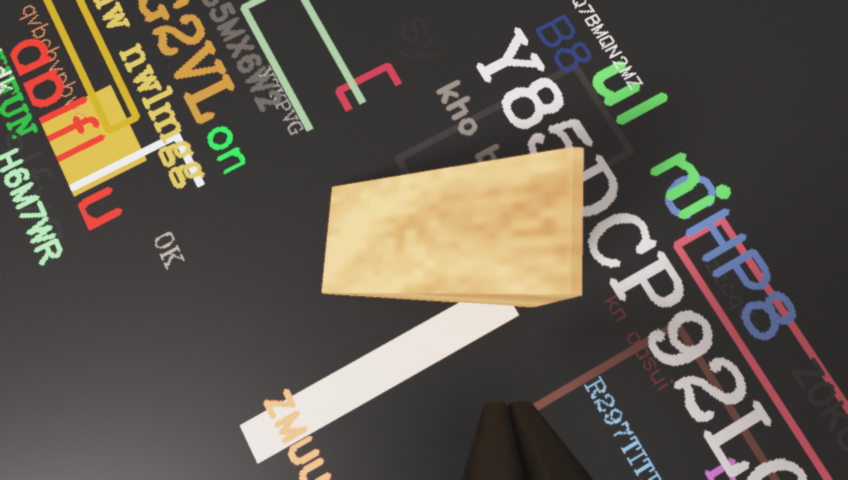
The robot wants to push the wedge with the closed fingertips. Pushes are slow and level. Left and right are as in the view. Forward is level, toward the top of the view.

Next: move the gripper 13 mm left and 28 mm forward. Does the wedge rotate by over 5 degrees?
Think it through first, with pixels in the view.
The push goes from (506, 415) to (442, 277).
In the view, it goes mostly up.
The center of mass is at (465, 239). Projected to the push's height, it's at (469, 232).
The push's line passes left of the center of mass.
Pushing up, left of the center of mass, turns it clockwise.
Answer: Yes

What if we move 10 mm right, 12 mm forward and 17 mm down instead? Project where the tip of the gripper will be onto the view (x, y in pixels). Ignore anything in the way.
(537, 352)

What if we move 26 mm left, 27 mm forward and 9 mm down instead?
(383, 285)

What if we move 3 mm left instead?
(493, 415)
